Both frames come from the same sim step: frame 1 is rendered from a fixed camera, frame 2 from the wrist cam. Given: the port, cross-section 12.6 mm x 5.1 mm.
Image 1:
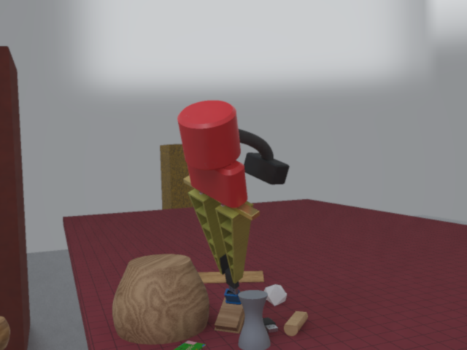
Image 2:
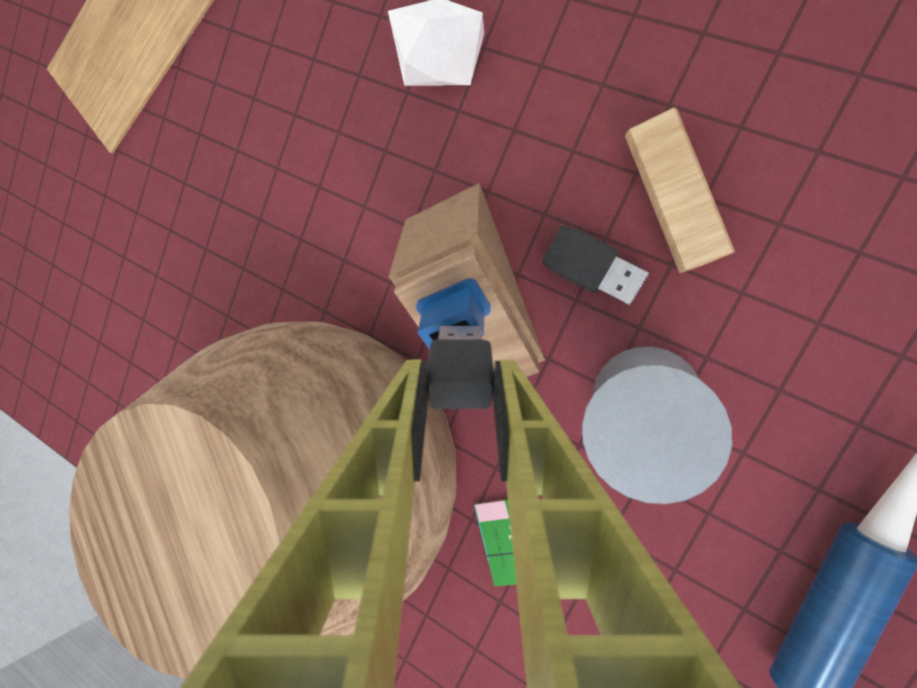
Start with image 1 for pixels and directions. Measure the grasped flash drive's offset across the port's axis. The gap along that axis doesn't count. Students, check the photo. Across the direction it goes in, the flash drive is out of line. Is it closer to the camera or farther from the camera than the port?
Closer
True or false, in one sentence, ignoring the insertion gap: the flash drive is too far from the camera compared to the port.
False, it is not too far from the camera.
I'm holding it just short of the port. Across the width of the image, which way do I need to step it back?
To the left.
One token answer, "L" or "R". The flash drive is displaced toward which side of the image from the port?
R
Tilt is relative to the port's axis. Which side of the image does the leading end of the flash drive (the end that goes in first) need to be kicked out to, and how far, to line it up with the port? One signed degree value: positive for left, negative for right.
-10°
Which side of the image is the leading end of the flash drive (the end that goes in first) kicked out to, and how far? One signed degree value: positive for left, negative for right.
10°
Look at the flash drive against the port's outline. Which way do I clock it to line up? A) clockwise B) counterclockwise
B
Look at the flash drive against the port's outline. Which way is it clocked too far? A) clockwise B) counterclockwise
A
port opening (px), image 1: [231, 292]
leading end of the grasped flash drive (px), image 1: [233, 291]
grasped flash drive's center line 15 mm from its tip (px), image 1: [232, 282]
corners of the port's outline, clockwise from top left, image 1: [227, 290], [236, 291], [235, 294], [226, 293]
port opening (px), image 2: [450, 333]
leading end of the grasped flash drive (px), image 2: [460, 332]
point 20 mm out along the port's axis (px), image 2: [446, 378]
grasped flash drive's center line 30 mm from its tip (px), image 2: [460, 389]
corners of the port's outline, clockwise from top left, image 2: [428, 334], [465, 319], [473, 332], [436, 346]
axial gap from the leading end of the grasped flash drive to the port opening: 2.0 mm
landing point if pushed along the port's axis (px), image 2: [460, 328]
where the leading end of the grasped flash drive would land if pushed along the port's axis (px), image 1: [234, 292]
